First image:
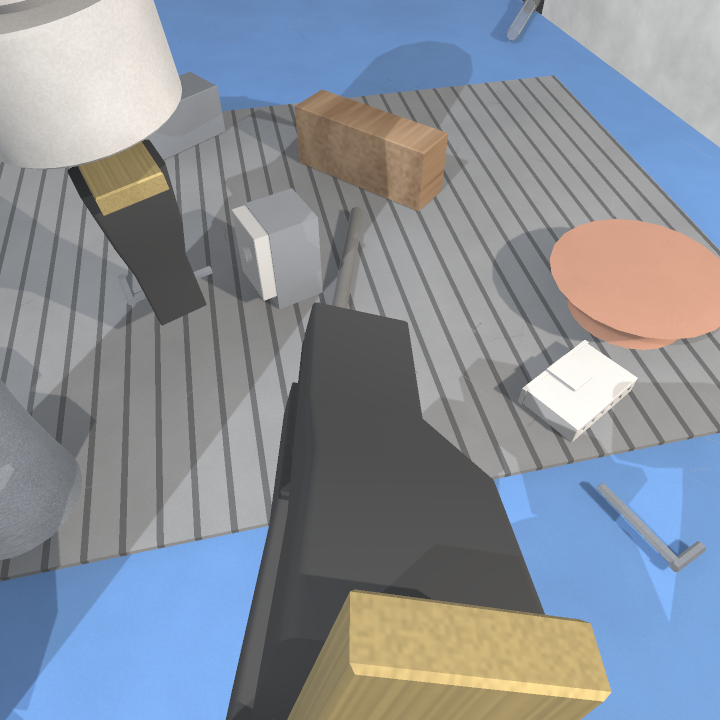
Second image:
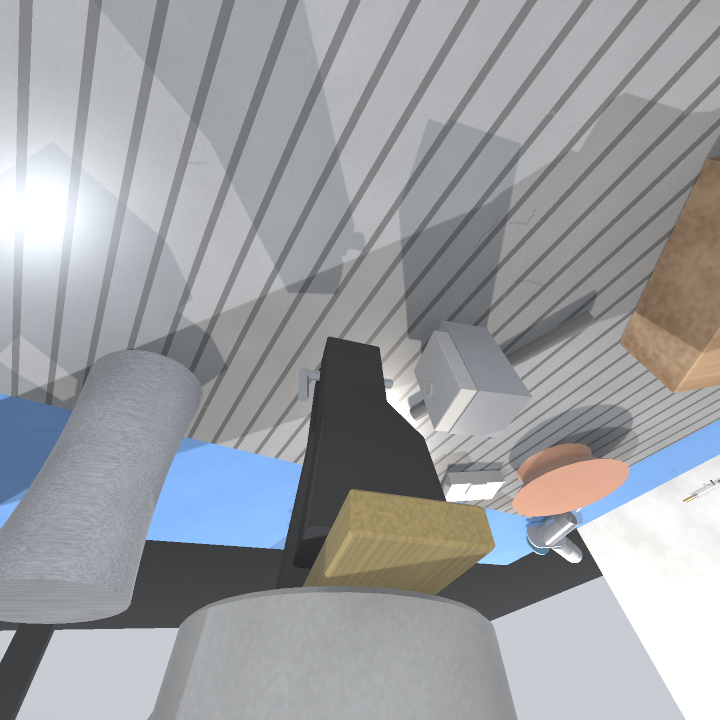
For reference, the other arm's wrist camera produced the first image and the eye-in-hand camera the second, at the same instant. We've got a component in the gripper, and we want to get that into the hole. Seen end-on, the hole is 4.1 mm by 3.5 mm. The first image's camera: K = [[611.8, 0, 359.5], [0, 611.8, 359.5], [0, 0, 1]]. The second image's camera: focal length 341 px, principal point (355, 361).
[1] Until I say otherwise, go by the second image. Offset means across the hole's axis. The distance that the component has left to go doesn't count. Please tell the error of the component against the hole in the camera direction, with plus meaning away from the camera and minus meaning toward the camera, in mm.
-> +0.9 mm

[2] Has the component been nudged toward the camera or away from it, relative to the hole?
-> Away from it

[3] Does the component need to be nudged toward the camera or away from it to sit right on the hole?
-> Toward it
